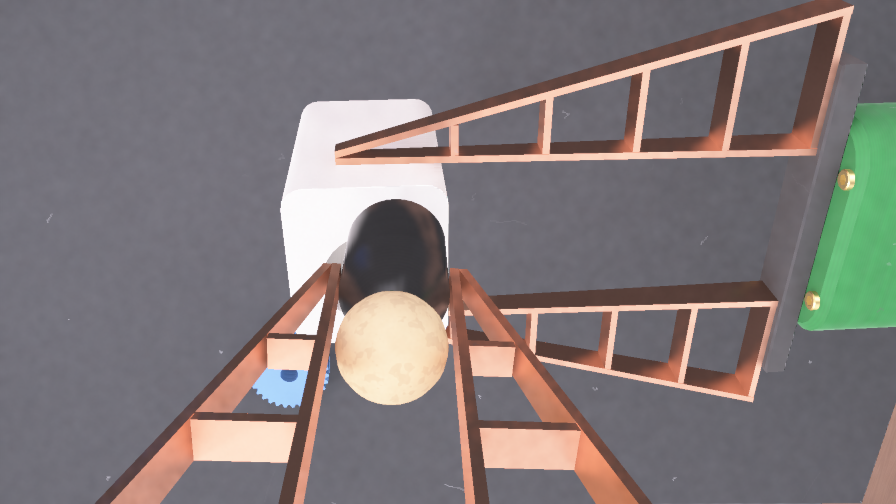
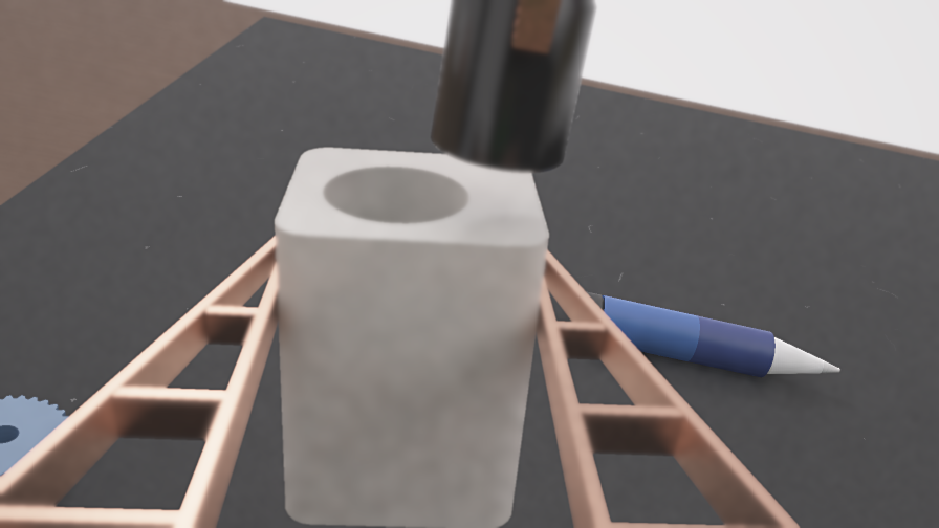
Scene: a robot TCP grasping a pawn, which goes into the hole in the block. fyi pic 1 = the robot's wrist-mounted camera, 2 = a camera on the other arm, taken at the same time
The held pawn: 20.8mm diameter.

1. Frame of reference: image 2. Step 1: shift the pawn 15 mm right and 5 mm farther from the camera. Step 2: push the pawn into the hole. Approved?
No. That move goes the wrong way. Tilt the pawn's tail end 4.9 degrees left and 2.5 degrees closer to the camera, pivoting on its leading end. Move the pawn 15 mm left and 5 mm farther from the camera. Then push it straight in.
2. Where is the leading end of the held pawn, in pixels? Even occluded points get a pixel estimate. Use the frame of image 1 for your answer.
(396, 243)
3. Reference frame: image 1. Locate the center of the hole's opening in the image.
(374, 279)
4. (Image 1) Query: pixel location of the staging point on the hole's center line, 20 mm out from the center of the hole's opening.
(374, 329)
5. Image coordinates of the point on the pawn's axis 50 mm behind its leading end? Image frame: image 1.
(390, 377)
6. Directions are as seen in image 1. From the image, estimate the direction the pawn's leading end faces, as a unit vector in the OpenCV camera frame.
[-0.04, -0.42, 0.91]
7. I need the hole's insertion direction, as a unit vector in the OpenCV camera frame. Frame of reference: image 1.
[-0.08, -0.50, 0.86]
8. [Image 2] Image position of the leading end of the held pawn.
(496, 149)
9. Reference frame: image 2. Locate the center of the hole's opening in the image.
(396, 192)
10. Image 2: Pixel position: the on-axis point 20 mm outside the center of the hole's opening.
(401, 72)
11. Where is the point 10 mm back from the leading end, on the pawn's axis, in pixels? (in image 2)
(508, 86)
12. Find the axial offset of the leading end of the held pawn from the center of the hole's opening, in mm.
10 mm
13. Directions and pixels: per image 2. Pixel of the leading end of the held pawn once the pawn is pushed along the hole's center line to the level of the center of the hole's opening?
(490, 211)
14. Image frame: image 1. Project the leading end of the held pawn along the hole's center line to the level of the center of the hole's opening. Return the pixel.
(395, 220)
